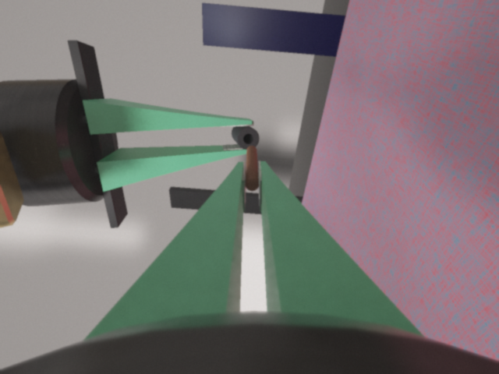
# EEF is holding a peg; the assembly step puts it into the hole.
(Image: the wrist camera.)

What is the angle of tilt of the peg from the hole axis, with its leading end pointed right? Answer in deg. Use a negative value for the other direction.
12
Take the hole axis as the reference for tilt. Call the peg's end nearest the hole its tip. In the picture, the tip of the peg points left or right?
right
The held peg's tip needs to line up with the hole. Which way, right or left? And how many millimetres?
left, 0.3 mm
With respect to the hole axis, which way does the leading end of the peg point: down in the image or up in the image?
up
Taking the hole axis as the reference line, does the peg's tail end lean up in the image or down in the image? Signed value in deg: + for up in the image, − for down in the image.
-7
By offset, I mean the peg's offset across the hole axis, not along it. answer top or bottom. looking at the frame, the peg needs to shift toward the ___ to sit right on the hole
top
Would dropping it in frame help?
No
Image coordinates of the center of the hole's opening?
(248, 138)
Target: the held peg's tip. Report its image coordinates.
(251, 150)
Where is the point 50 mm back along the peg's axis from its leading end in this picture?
(252, 184)
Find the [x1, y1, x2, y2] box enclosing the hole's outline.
[243, 133, 253, 144]
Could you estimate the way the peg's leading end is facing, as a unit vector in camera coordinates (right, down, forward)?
[0.00, -0.45, 0.90]
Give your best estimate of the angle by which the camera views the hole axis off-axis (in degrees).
15°
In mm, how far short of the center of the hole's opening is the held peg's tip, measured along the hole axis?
Unclear from this far: roughly 0 to 16 mm. A closer look would help.
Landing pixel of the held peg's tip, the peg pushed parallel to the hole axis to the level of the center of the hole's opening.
(248, 147)
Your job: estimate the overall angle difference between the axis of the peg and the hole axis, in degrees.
14°
